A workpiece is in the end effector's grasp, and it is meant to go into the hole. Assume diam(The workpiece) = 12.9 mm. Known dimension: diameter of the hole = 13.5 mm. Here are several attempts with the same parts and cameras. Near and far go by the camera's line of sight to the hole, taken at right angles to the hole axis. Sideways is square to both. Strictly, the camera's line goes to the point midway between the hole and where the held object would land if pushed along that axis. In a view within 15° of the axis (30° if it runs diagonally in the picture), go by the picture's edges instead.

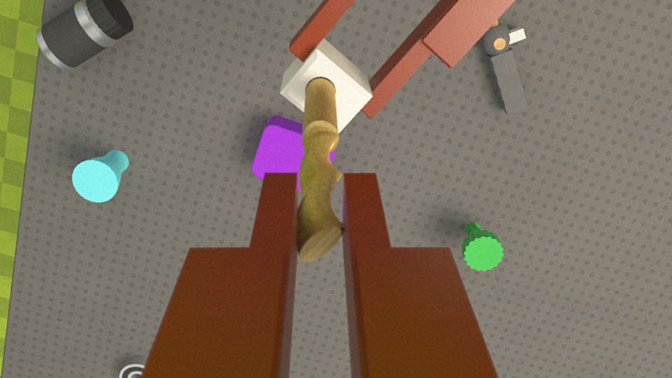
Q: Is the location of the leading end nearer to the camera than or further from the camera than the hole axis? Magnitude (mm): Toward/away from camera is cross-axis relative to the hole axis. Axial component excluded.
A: 0.0 mm

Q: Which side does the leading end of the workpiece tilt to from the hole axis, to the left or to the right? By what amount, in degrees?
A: 0°
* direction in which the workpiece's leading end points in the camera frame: [-0.02, -0.43, 0.90]

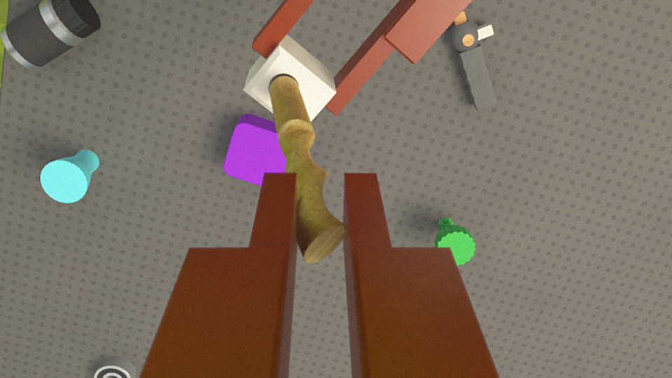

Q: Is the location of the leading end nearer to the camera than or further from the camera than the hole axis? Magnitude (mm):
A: nearer, 0.1 mm

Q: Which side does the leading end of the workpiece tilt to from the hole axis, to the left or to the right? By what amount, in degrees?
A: left, 6°
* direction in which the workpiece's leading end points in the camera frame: [-0.15, -0.44, 0.89]

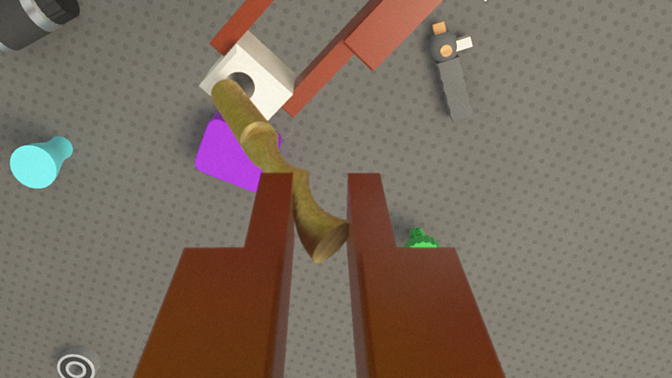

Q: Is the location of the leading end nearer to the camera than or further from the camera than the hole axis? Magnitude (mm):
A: further, 2.8 mm

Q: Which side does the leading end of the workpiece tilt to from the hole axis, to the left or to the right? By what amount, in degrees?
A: left, 17°
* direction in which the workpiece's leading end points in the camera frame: [-0.35, -0.42, 0.84]

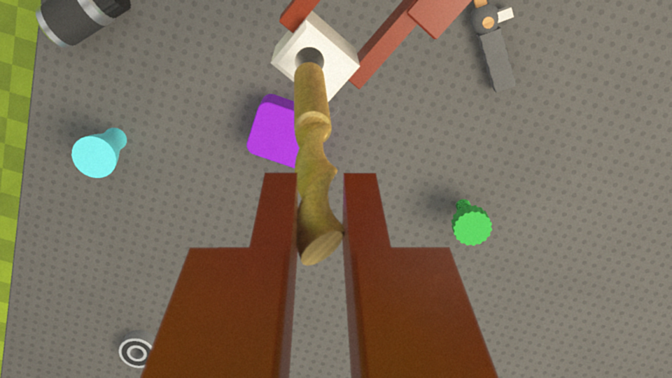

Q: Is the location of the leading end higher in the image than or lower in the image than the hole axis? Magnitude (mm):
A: lower, 1.8 mm

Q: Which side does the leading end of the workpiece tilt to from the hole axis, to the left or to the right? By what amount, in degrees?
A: left, 2°
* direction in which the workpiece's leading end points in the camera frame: [-0.06, -0.49, 0.87]

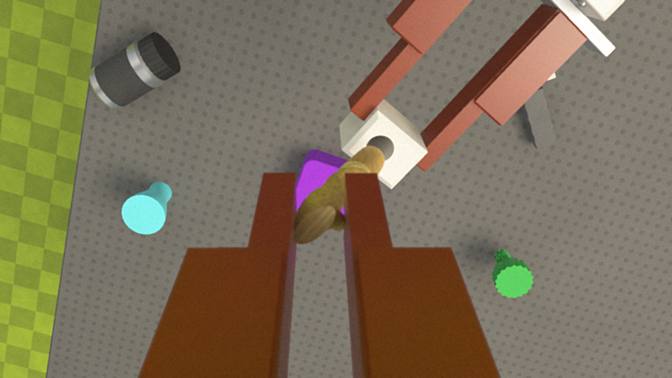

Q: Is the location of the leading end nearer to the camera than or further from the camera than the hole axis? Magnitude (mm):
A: nearer, 1.3 mm

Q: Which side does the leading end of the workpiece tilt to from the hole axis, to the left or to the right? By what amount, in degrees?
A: right, 7°
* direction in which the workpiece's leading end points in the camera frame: [0.16, -0.17, 0.97]

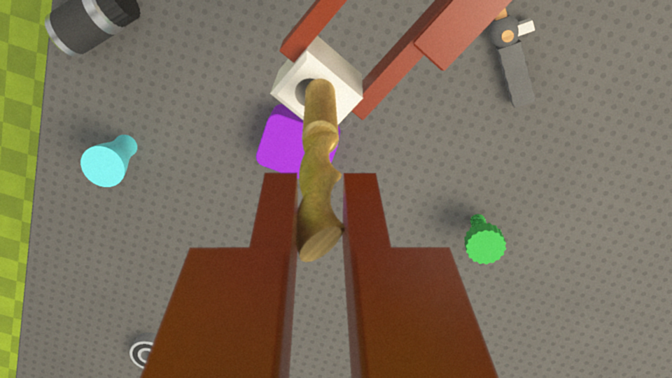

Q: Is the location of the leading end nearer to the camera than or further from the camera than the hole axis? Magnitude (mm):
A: nearer, 1.4 mm

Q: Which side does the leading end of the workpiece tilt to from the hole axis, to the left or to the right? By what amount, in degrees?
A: left, 2°
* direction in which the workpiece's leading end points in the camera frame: [-0.02, -0.43, 0.90]

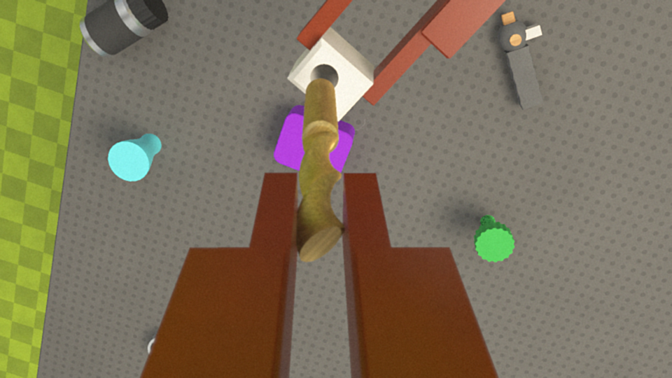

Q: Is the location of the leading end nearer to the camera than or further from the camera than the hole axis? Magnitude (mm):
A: further, 0.2 mm

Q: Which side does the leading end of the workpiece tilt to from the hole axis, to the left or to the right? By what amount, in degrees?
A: left, 5°
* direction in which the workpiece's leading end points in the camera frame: [-0.02, -0.43, 0.90]

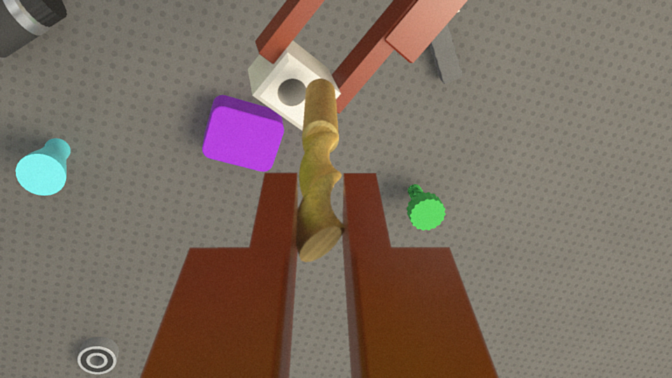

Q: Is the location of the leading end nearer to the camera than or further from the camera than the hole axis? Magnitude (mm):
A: nearer, 1.1 mm

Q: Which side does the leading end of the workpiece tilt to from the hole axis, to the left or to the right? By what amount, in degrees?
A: right, 7°
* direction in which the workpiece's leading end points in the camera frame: [-0.02, -0.43, 0.90]
